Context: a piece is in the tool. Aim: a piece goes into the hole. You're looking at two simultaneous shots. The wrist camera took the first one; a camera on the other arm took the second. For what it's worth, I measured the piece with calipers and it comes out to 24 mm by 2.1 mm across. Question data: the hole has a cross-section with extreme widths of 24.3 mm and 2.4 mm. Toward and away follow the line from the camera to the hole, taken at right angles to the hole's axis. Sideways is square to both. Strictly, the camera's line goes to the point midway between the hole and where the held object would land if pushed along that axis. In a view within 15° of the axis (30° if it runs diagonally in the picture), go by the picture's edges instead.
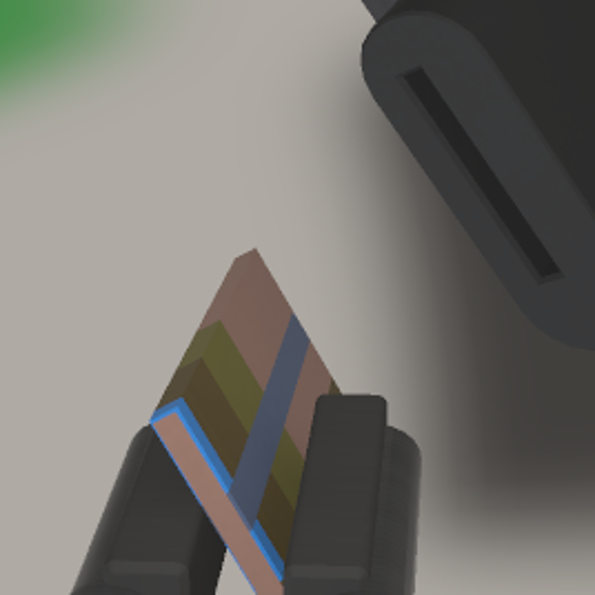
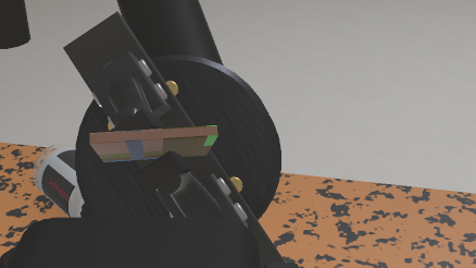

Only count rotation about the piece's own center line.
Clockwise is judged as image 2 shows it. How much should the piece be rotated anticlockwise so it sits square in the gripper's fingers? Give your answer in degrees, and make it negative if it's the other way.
30

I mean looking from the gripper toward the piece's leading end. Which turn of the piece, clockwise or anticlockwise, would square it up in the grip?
Clockwise

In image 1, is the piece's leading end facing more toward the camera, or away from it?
Away
